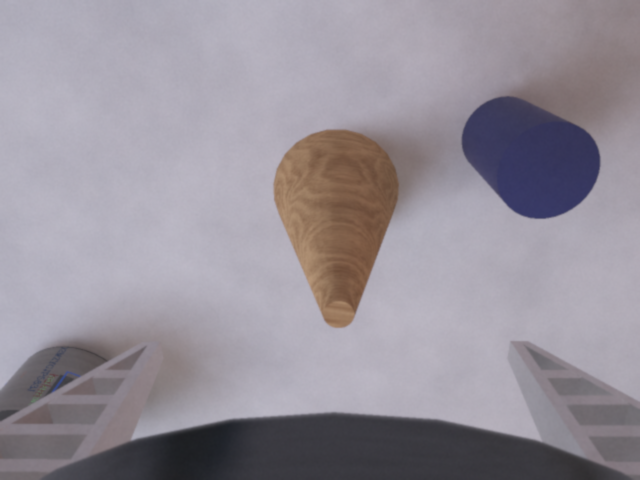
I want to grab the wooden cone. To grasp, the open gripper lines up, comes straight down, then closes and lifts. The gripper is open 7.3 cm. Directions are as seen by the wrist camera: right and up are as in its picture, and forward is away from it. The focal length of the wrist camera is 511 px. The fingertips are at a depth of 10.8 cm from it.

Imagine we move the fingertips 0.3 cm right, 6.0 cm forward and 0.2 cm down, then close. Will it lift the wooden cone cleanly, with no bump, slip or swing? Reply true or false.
false
